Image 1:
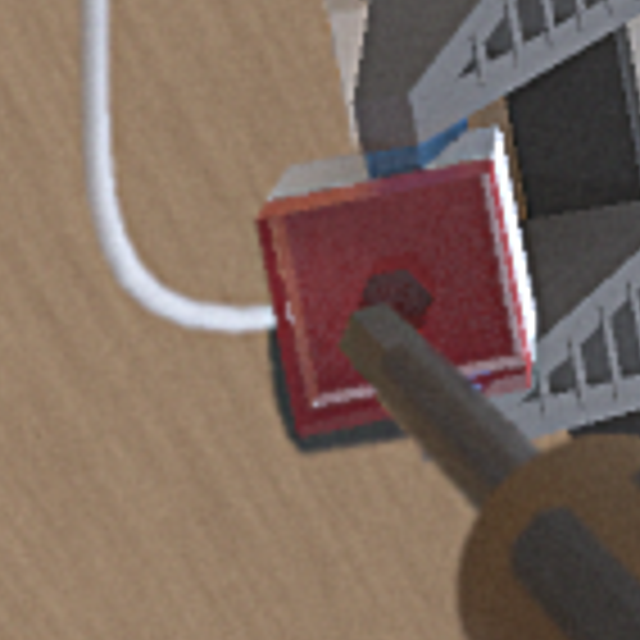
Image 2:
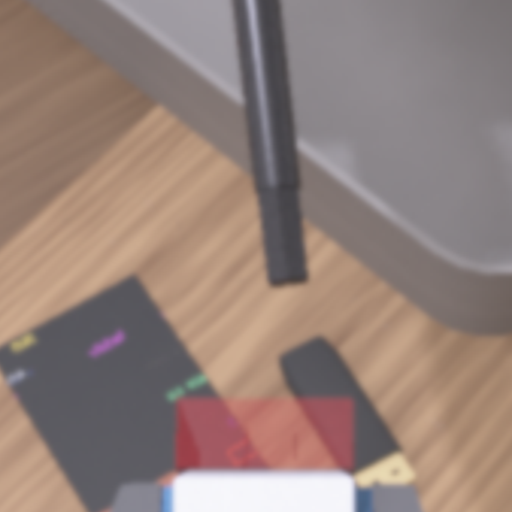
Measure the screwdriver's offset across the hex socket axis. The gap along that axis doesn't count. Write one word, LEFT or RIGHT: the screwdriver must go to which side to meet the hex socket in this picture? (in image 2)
LEFT
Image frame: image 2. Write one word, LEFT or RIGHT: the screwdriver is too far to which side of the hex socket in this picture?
RIGHT
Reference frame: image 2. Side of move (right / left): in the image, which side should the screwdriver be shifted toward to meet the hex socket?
Left
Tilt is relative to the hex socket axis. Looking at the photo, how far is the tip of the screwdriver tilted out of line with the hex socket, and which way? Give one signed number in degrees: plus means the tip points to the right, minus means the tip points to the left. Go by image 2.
8°
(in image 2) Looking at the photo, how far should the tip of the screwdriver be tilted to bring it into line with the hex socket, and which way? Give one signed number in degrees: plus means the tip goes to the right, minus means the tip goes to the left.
-8°
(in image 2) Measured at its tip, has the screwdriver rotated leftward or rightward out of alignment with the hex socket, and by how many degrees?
Rightward, 8°
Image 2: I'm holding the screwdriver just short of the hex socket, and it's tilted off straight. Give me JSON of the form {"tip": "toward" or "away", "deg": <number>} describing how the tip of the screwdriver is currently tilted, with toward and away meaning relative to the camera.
{"tip": "away", "deg": 18}
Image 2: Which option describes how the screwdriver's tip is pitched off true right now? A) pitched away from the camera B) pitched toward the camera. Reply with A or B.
A
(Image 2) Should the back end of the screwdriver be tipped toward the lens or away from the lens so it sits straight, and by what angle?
Away from the lens, 18°
